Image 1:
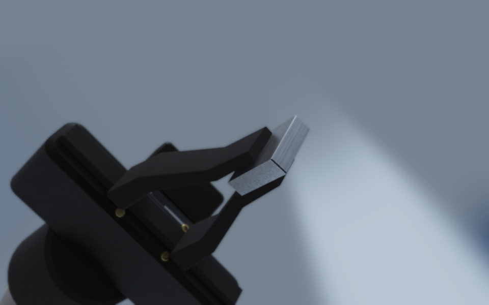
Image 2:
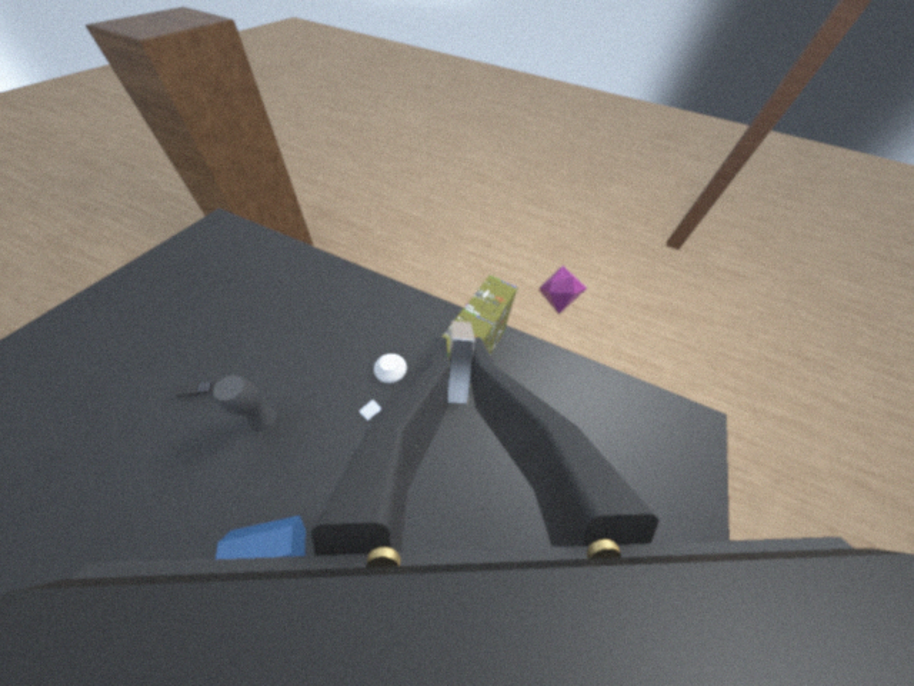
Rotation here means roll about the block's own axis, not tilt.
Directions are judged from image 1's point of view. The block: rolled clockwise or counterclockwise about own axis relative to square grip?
counterclockwise
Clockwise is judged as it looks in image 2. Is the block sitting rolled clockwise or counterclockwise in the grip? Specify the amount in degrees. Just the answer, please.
clockwise, 4°
